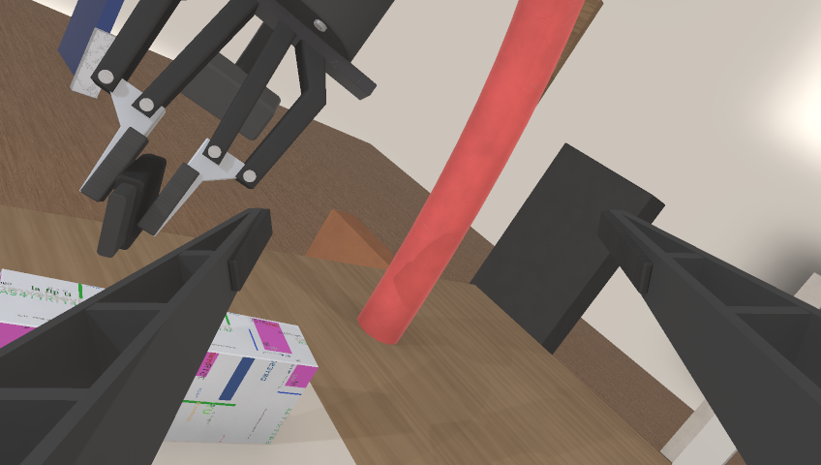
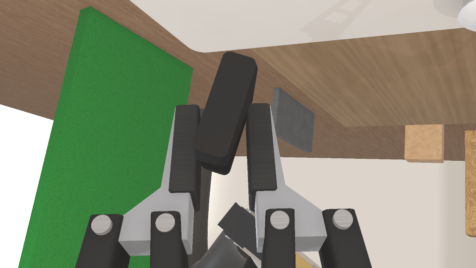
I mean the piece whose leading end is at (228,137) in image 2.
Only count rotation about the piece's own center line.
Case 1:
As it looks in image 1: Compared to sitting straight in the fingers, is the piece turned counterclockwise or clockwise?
Counterclockwise
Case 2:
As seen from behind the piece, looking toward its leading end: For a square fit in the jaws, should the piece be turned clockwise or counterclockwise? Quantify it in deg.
19° counterclockwise
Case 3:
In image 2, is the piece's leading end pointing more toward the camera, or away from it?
Away
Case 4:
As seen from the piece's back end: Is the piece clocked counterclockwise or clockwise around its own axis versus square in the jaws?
Clockwise
